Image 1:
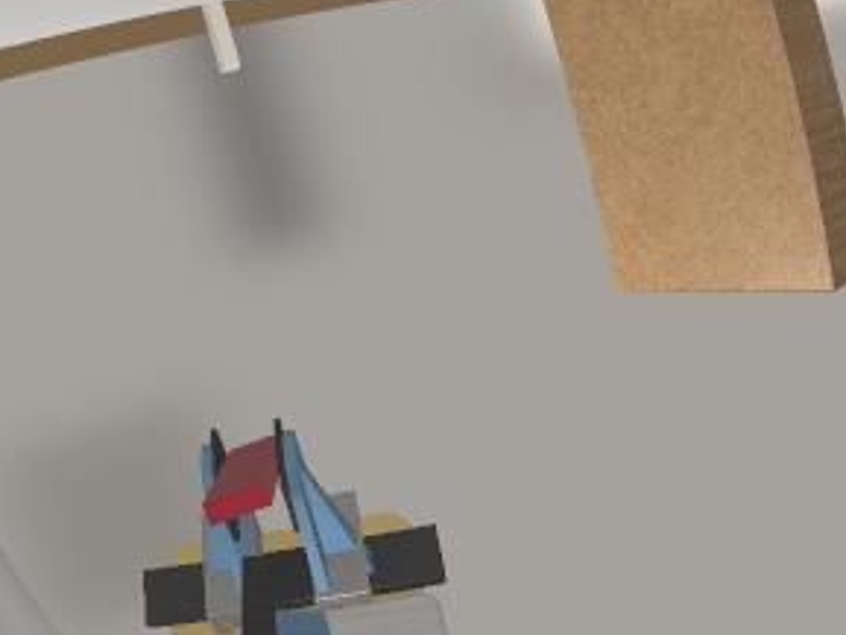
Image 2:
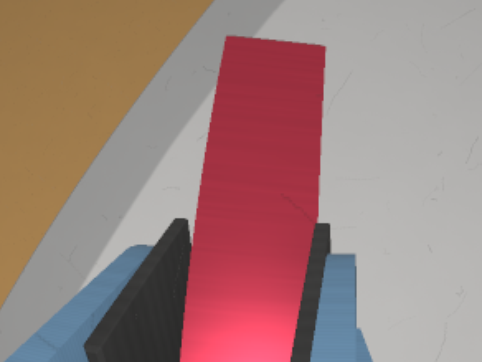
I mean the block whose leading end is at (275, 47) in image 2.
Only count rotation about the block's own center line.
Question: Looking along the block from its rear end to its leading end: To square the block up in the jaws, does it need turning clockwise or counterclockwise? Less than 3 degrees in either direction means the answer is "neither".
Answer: Counterclockwise
